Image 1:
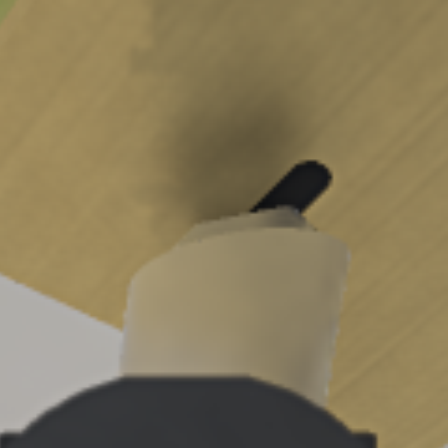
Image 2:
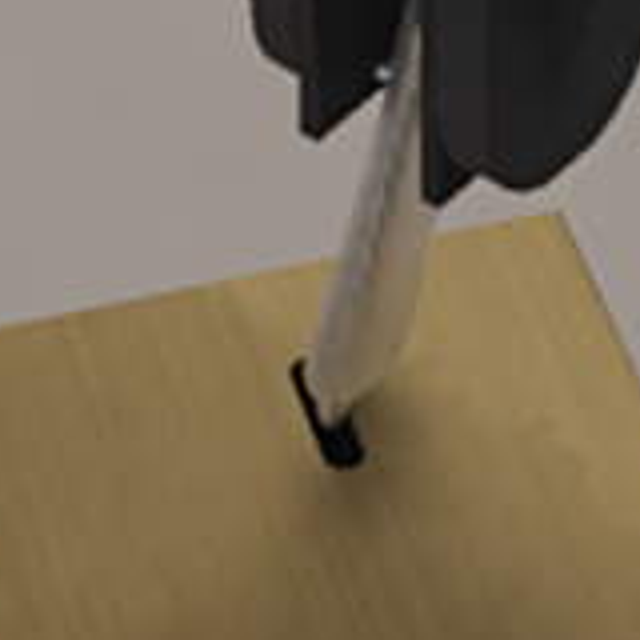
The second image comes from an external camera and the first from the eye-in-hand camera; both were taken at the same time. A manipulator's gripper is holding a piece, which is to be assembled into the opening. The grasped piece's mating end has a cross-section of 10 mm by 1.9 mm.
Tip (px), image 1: [245, 223]
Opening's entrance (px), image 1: [269, 218]
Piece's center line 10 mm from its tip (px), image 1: [231, 315]
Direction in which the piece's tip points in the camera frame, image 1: [0.11, -0.66, 0.74]
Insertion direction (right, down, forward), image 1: [0.01, -0.79, 0.62]
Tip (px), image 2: [345, 393]
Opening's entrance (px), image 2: [326, 412]
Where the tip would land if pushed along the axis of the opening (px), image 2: [345, 401]
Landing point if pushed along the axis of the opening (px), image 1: [244, 215]
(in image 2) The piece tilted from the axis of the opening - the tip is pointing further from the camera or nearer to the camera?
Further
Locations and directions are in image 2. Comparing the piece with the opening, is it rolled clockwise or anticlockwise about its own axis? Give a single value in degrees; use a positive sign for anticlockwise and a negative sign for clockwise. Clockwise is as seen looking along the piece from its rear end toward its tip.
-37.8
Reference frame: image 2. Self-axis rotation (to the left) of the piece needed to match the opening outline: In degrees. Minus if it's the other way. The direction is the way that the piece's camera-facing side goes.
-37.8
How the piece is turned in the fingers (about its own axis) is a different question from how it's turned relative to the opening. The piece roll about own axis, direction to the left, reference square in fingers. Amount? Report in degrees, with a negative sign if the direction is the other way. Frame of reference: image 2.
-18.1
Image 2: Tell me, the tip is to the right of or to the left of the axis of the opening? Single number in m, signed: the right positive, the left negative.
0.0013
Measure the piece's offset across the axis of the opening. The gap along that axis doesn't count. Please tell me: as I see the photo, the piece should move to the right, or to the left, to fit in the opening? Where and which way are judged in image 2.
To the left
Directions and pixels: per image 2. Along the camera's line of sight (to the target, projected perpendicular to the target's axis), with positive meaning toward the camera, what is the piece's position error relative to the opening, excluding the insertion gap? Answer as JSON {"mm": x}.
{"mm": -1.0}
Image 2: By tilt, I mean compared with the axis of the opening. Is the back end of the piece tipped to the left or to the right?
right
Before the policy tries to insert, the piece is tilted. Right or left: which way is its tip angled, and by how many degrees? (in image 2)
Left, 11.7 degrees
